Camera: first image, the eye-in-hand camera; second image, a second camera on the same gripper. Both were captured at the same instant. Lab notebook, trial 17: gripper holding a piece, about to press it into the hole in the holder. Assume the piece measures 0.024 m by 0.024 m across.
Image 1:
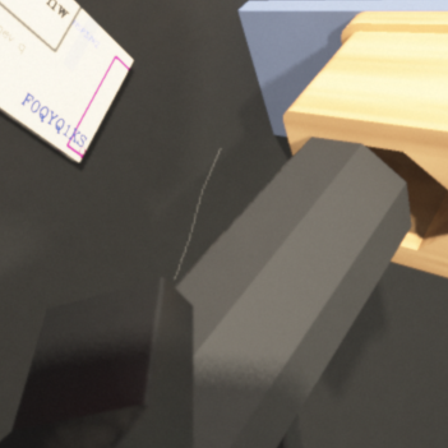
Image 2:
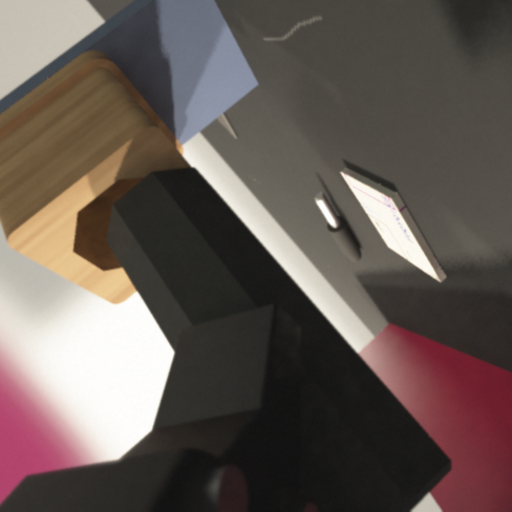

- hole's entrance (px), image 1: [383, 198]
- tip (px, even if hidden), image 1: [348, 190]
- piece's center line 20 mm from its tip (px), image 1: [295, 259]
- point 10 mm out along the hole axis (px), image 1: [360, 235]
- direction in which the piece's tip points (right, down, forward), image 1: [0.60, -0.55, 0.58]
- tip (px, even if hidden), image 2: [161, 211]
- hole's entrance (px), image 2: [134, 224]
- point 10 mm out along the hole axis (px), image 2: [152, 253]
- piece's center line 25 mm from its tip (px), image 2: [220, 290]
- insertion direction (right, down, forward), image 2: [-0.58, -0.56, 0.59]
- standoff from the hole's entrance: 0.001 m
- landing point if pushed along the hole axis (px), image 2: [159, 208]
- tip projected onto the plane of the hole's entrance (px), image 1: [350, 186]
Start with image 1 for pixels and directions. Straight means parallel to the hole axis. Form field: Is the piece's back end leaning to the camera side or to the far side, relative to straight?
The back end leans 4° to the camera side.
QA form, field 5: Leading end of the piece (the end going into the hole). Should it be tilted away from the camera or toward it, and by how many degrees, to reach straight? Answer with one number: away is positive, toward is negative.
-4°
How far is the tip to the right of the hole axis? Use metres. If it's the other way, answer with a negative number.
-0.006
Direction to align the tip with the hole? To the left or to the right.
right
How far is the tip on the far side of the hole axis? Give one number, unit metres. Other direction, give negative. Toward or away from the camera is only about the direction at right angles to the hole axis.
0.002
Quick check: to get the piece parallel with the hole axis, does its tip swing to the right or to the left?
left
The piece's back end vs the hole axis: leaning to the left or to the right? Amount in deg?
2° left
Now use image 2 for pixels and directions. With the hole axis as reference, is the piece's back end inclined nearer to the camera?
no
